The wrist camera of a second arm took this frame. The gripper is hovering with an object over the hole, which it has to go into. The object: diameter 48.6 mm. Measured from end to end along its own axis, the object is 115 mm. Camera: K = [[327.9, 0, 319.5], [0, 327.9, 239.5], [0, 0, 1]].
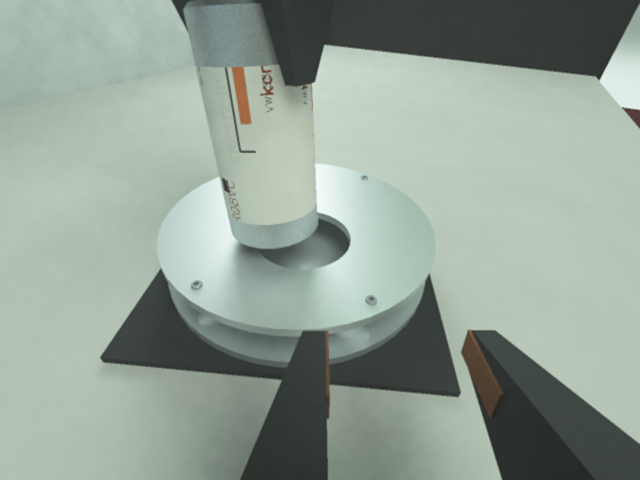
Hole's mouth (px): [303, 236]
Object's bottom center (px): [275, 226]
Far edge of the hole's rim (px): [301, 210]
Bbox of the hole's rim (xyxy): [254, 210, 350, 269]
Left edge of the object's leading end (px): [235, 229]
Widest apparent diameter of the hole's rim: 96 px
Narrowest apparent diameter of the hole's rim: 59 px
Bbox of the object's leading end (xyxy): [235, 208, 314, 248]
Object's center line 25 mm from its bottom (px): [270, 185]
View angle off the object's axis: 60 degrees
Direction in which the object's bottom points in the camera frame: [0.03, 0.84, 0.55]
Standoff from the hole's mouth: 8 mm
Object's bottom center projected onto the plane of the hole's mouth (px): [275, 237]
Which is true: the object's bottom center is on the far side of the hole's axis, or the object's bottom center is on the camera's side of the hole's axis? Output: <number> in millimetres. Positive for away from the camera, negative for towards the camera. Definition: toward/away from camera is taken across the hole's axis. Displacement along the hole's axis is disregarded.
0
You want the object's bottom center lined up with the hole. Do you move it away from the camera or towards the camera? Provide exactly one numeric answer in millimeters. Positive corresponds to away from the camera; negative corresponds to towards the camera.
0
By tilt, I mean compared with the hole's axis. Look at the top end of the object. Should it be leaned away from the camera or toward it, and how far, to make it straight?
Toward the camera, 5 degrees
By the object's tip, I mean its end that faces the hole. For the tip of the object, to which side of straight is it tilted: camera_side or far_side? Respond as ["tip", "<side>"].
["tip", "camera_side"]
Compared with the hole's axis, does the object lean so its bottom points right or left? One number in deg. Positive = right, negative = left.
4
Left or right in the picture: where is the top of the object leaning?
Left
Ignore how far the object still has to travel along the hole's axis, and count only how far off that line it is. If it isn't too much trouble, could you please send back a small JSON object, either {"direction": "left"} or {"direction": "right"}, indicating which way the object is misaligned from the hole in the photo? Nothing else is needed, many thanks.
{"direction": "left"}
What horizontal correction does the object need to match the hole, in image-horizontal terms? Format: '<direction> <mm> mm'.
right 16 mm
